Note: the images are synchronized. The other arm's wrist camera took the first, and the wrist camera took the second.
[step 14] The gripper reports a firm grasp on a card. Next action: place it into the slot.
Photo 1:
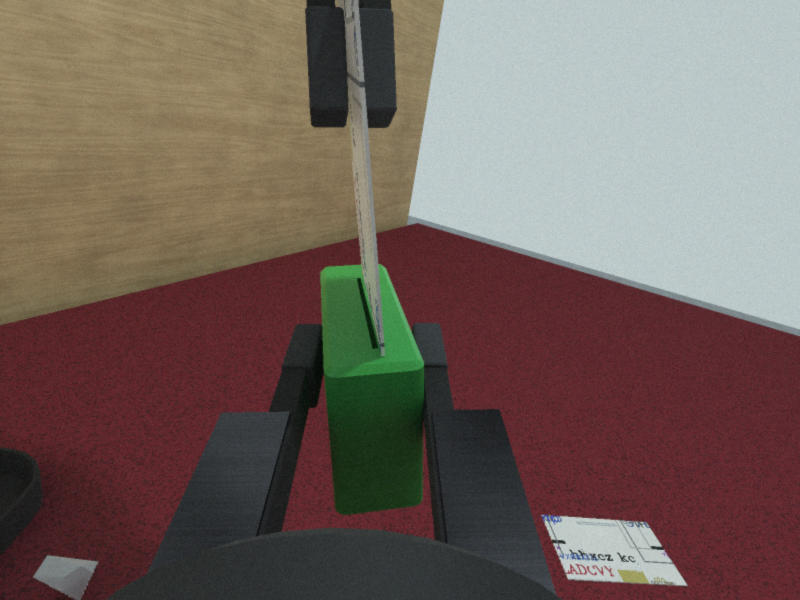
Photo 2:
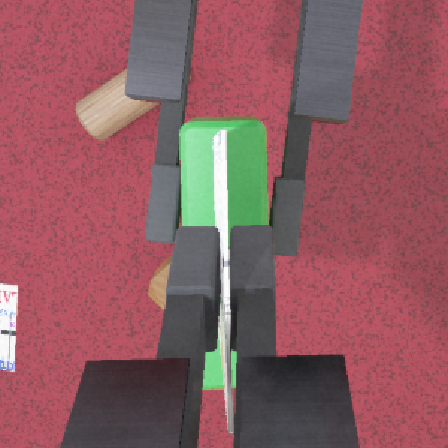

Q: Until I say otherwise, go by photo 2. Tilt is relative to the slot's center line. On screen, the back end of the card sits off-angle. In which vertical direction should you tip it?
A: Down
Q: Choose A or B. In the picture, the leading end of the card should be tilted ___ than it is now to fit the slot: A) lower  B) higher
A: B
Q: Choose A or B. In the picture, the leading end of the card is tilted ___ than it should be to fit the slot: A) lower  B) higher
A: A
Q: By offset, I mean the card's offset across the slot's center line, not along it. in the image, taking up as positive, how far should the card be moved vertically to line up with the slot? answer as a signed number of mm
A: -5.2 mm
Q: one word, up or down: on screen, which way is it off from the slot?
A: up
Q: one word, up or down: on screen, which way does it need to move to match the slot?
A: down
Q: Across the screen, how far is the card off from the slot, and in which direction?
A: 1.6 mm to the left
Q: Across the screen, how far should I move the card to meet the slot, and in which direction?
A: 1.6 mm to the right
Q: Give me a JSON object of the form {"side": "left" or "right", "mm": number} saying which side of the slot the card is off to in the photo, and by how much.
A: {"side": "left", "mm": 1.6}
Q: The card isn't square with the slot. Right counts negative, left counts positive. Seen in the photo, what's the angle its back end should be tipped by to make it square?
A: 3°
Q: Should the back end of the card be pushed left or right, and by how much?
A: Left, 3°
